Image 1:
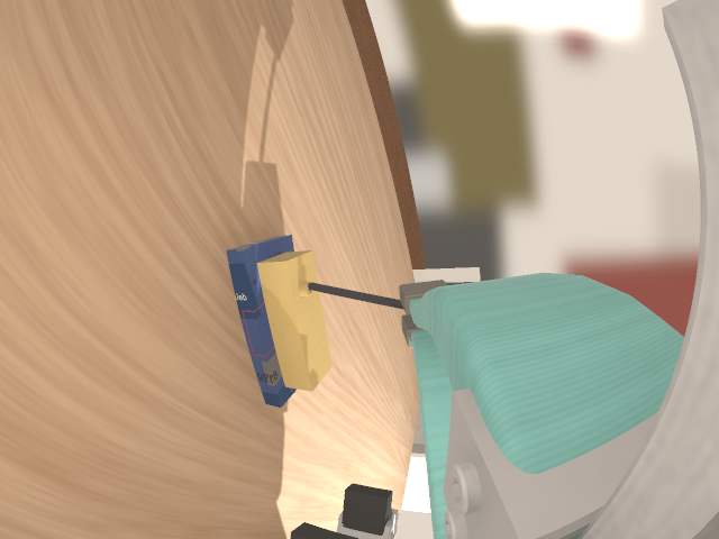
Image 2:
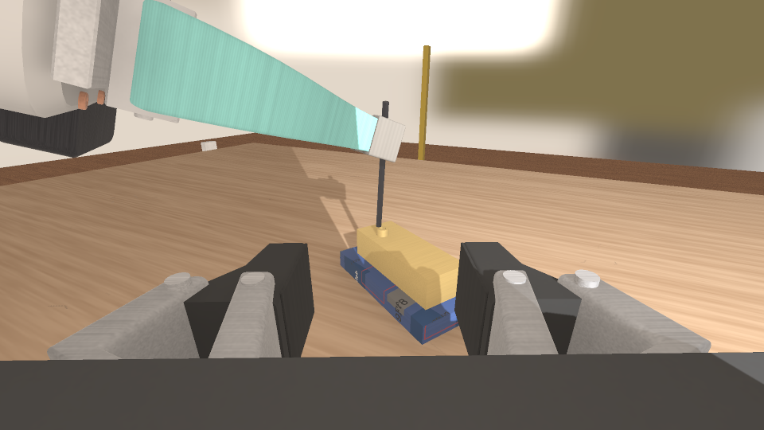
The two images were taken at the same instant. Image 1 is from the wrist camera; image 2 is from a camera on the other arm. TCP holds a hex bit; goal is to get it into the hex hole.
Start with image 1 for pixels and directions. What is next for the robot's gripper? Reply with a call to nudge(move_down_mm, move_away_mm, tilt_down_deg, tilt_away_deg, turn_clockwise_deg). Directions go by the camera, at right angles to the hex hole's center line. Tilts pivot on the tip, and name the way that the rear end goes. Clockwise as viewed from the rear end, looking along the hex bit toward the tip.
nudge(1.6, 2.1, -11, 0, -1)
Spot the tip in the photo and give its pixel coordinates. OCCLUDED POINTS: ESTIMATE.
(309, 285)
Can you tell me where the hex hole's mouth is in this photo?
(310, 289)
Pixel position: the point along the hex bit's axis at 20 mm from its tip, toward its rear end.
(347, 293)
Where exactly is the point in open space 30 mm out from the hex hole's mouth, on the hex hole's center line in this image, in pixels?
(369, 288)
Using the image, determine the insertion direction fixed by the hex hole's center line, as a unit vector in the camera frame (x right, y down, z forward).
[-0.94, 0.04, 0.33]
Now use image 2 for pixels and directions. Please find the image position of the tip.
(378, 226)
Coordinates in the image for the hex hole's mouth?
(382, 228)
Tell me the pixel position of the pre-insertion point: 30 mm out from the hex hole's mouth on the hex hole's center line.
(383, 180)
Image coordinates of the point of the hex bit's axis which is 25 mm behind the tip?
(380, 190)
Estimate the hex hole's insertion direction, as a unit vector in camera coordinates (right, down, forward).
[-0.02, 0.93, 0.37]
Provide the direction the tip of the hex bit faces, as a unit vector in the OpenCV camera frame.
[-0.07, 0.84, 0.53]
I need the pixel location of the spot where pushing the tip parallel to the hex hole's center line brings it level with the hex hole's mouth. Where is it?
(378, 227)
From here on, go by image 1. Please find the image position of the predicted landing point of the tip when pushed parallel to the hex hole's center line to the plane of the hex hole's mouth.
(307, 285)
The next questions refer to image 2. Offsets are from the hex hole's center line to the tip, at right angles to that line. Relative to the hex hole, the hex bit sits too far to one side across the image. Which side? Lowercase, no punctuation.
left
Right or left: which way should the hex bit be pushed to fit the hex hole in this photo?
It should be pushed to the right.
